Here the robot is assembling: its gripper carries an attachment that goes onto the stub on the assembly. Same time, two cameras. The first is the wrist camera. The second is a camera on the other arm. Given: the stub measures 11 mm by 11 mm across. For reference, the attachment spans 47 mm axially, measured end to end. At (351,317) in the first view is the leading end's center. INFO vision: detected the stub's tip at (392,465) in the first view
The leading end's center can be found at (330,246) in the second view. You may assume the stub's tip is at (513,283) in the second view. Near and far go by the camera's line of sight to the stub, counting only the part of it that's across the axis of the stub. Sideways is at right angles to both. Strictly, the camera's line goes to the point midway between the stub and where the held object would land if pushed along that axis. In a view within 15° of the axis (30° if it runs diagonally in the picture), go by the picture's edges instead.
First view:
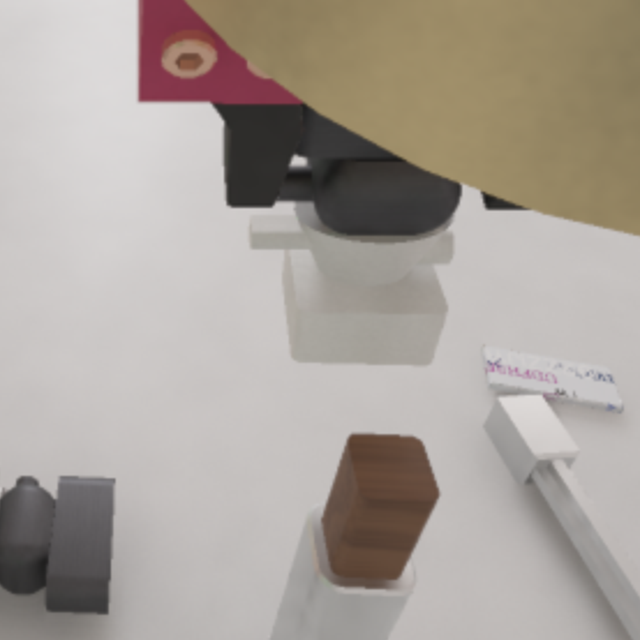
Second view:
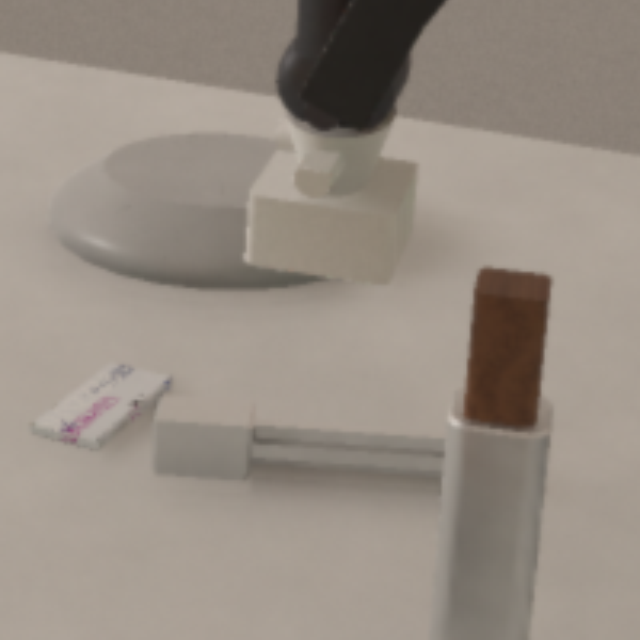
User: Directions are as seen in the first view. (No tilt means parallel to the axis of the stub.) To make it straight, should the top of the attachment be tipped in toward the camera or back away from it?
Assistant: It should be tipped 3 degrees back away from the camera.

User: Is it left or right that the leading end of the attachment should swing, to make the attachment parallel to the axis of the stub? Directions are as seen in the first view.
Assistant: Left

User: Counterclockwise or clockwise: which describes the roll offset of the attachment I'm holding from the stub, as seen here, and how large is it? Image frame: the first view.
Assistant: Clockwise, 2°.

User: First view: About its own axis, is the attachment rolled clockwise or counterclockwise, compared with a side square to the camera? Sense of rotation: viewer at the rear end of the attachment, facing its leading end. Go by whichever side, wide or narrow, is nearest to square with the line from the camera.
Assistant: Counterclockwise

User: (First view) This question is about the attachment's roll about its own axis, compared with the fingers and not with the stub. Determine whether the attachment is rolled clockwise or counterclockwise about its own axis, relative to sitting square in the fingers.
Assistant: Clockwise

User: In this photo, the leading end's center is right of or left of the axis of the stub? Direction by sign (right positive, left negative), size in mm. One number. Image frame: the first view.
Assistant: -12.1

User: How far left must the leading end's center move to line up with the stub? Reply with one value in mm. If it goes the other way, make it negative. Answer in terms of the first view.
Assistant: -12.1

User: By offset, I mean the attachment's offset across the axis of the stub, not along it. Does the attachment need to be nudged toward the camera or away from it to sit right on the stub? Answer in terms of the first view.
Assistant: Toward it

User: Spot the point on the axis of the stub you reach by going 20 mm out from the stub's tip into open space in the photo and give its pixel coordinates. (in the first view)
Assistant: (431,366)

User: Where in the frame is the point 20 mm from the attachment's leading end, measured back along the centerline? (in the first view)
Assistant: (370,220)

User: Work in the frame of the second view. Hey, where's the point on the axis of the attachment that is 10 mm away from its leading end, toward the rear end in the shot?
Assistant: (335,185)

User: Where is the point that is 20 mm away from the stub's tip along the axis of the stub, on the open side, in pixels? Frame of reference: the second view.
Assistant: (525,155)

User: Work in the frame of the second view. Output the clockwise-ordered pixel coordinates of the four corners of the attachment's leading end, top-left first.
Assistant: (278,208), (413,229), (388,288), (242,264)

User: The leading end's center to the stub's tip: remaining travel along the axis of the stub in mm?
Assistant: 2.7 mm

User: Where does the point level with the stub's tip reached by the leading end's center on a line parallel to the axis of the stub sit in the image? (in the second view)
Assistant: (329,263)

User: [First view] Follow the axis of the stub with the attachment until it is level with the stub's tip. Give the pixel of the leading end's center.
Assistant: (348,329)
